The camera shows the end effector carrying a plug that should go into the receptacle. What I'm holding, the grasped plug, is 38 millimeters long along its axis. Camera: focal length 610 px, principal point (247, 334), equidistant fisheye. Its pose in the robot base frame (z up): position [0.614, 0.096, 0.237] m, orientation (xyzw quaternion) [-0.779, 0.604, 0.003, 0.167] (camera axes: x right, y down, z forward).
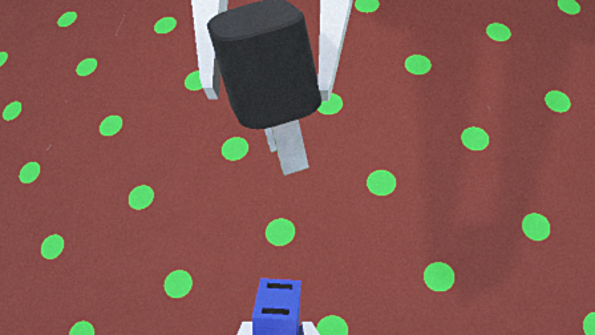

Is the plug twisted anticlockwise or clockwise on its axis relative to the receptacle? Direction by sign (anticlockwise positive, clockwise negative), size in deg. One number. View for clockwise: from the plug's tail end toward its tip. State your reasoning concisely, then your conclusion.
Across its tip, its midline runs from (277, 163) to (300, 155)
Matched to the receptacle, that would run from (276, 161) to (301, 157)
So it's rolled about 19° anticlockwise
Answer: 19

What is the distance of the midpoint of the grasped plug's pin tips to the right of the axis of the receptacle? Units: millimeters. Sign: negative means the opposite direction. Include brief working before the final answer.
Tip at (288, 159), receptacle at (277, 298)
Gap along the axis ≈ 41.6 mm
Pushed straight in, it lands at (286, 296)
Its miss has a component of 9.1 px to the right
Scale that way ≈ 3.52 px/mm
Offset = 9.1 / 3.52 = 2.6 mm
Answer: 2.6

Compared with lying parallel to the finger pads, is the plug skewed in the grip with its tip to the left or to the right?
Right

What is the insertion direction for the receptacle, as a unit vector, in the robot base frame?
[-0.62, -0.03, -0.78]

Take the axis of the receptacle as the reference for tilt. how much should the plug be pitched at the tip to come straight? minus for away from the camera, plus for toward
+10°

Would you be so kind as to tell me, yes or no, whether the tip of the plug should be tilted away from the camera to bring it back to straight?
No

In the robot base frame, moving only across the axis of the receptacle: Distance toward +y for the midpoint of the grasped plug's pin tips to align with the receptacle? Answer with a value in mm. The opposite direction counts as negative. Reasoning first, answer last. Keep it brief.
Move to the right ≈ -2.6 mm, along [0.24, -0.96, -0.16]
Move away from the viewer ≈ -0.8 mm, along [0.75, 0.29, -0.60]
y: -2.6 × -0.96 + -0.8 × 0.29 = 2.3 mm
Answer: 2.3

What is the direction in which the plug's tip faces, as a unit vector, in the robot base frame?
[-0.42, -0.18, -0.89]

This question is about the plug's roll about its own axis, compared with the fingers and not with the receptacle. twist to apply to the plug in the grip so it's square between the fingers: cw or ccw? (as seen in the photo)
cw

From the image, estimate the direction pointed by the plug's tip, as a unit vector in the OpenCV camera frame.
[0.24, 0.66, 0.71]

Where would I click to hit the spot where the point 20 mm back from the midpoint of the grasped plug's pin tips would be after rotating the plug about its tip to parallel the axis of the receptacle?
(289, 82)

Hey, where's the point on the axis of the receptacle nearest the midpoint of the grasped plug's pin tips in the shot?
(278, 160)
